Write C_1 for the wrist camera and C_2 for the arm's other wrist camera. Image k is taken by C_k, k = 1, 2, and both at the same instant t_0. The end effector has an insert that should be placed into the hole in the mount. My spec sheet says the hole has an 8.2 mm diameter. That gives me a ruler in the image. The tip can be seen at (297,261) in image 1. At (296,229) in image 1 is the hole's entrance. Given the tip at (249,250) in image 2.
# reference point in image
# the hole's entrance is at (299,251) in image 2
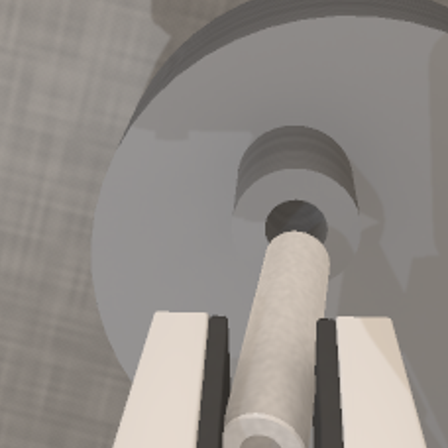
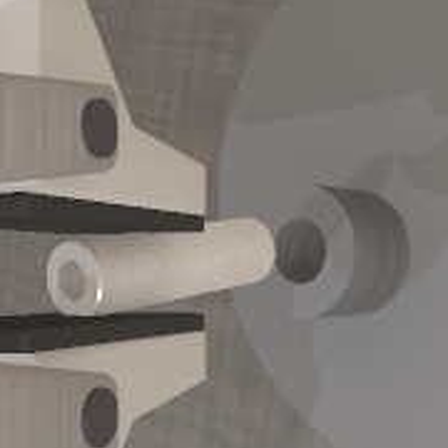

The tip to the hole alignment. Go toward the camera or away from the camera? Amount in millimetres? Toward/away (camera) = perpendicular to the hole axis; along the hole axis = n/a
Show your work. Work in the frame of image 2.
Image 2: tip at (249,250), hole at (299,251)
Image 1: tip at (297,261), hole at (296,229)
Let g be the gap along the axis, d the offset away from image 2's camera, and s the offset downward in image 2
s ≈ 0.0 mm
In image 2 it looks 5.9 mm out along the axis: 0.61 g + 0.79 d = 5.9
In image 1 it looks 3.5 mm out along the axis: 0.53 g - 0.85 d - 0.06 s = 3.5
Solving: g = 8.3 mm, d = 1.1 mm
Answer: Toward, 1.1 mm
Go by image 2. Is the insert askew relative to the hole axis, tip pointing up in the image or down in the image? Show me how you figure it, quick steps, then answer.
Tip at (249,250)
20 mm back along its center line: (122,271)
If it were straight, that would be at (119,246)
The difference has a component of 25.6 px down in the image
At about 9.94 px/mm, that's 25.6 / 9.94 = 2.6 mm
Its back end leans asin(2.6 / 20) = 7° that way, so its tip points up in the image
Answer: Up
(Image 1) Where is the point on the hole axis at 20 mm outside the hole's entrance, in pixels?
(299,339)
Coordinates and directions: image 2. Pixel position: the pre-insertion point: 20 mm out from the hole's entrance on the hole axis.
(185,247)
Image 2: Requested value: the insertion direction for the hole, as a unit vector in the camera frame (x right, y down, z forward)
[0.57, 0.00, 0.82]
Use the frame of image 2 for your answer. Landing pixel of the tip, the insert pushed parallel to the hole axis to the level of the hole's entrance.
(292,251)
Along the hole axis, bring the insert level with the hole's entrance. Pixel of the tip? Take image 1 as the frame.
(296,221)
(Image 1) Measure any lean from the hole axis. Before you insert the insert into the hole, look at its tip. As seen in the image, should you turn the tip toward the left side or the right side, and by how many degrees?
The left side, 7 degrees
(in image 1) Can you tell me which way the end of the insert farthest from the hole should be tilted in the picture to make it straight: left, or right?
Right
